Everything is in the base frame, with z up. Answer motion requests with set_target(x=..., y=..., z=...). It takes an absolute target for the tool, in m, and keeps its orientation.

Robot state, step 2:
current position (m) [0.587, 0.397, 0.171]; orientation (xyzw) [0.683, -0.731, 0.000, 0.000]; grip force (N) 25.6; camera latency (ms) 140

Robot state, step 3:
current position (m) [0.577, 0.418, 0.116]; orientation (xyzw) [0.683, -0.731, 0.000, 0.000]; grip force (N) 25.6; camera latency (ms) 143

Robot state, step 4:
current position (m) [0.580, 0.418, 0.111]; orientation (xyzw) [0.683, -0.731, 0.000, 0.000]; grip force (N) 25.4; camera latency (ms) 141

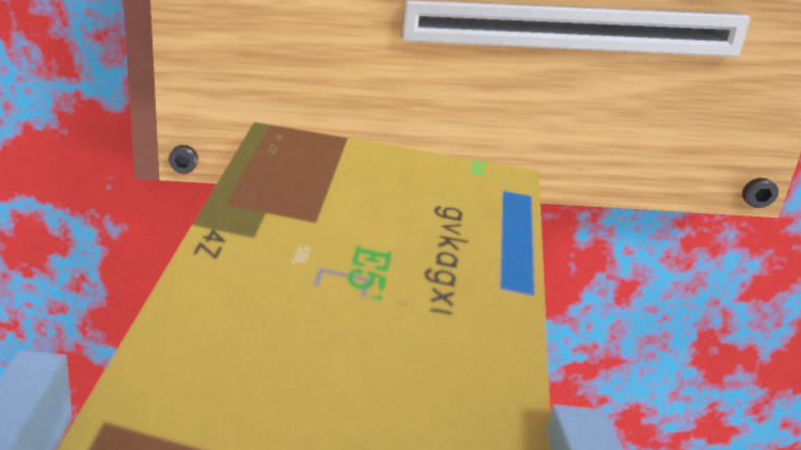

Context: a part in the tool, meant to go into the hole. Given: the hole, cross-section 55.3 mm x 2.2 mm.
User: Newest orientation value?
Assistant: [0.683, -0.731, 0.000, 0.000]
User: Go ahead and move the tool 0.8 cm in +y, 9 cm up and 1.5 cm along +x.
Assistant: set_target(x=0.595, y=0.426, z=0.201)
